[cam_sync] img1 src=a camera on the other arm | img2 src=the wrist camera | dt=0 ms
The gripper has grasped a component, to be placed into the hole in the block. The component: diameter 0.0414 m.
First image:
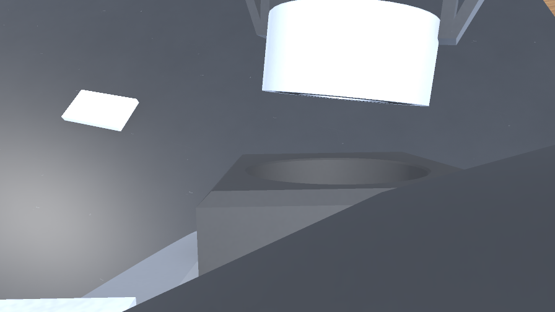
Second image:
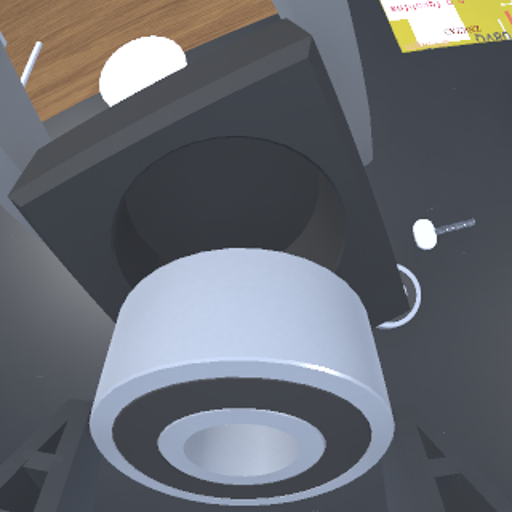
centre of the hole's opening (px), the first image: (334,168)
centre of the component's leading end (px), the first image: (342,98)
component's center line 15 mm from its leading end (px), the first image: (349,37)
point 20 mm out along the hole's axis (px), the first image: (334,83)
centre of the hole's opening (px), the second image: (231,248)
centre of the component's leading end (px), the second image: (243,349)
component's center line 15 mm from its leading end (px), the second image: (241,428)
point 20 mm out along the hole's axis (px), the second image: (243,328)
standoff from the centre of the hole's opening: 17 mm
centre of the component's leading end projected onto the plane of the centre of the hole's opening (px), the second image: (233,283)
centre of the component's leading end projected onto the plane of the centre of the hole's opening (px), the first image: (342,163)

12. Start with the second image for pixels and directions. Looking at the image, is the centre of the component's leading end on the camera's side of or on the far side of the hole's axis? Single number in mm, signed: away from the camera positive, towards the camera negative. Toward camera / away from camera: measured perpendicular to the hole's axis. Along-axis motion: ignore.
8

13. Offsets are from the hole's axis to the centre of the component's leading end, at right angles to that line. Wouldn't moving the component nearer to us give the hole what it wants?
Yes

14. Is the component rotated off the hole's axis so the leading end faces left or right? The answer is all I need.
right

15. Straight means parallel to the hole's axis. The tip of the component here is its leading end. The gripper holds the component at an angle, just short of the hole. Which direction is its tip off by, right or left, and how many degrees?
Right, 7 degrees

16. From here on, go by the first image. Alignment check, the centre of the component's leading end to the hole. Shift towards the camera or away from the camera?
towards
